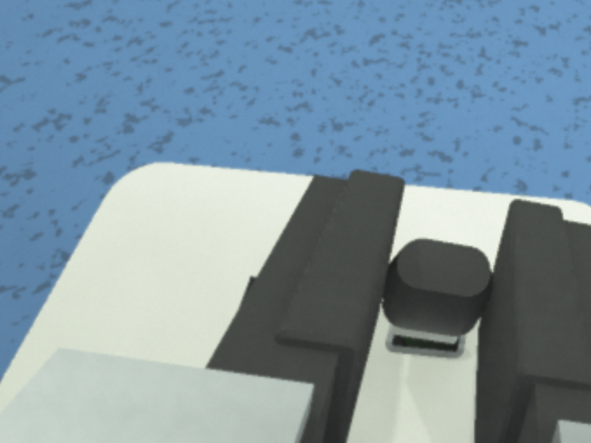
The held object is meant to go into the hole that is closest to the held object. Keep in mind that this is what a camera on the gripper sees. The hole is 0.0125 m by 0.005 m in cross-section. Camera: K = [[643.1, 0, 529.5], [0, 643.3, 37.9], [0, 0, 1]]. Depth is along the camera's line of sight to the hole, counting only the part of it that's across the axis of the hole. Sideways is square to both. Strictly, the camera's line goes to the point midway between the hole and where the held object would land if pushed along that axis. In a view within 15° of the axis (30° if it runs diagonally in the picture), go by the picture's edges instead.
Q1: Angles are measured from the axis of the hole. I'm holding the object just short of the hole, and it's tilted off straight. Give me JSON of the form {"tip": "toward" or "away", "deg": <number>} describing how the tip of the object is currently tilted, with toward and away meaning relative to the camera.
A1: {"tip": "away", "deg": 5}

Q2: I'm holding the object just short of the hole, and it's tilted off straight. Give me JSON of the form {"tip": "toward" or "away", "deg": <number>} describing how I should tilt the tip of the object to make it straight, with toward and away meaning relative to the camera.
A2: {"tip": "toward", "deg": 5}

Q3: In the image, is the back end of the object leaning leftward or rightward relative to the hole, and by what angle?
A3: Rightward, 10°

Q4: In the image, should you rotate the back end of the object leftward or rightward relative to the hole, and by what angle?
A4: Leftward, 10°
